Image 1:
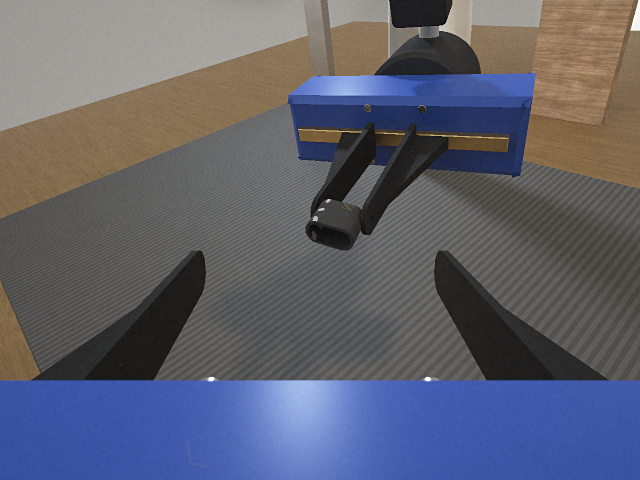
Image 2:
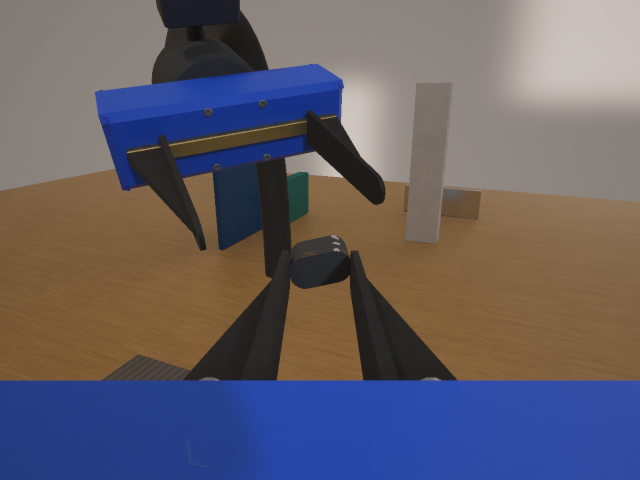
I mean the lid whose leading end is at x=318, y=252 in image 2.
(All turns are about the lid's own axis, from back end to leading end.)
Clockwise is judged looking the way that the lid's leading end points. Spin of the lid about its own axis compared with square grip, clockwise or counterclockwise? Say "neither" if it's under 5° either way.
Counterclockwise

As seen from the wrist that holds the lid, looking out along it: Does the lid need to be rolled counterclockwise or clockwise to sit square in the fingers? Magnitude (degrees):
12° clockwise

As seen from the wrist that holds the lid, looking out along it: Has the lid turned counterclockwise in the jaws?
Yes

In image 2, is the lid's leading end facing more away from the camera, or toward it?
Away
